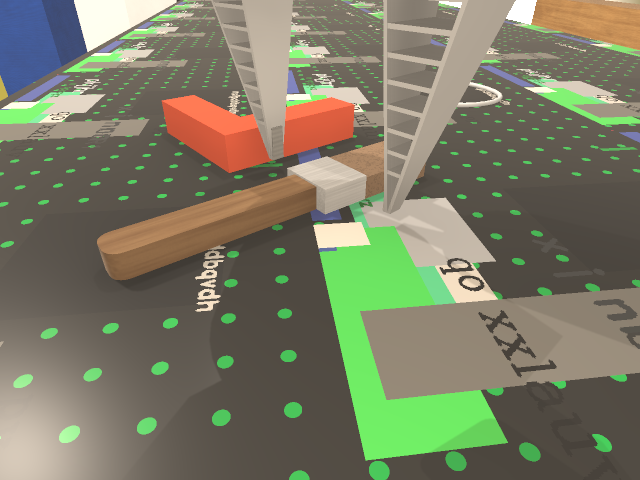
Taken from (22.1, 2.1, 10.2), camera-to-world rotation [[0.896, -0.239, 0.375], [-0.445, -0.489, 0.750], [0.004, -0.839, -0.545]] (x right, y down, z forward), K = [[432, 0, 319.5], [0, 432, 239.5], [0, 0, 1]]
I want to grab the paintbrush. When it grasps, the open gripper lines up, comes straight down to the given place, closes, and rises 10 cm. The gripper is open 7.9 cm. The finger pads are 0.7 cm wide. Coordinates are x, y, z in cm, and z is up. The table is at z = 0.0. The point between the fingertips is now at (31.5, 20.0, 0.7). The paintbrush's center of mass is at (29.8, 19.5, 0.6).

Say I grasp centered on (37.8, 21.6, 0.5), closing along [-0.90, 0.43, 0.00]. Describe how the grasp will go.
A finger catches its edge, and pushes it aside.
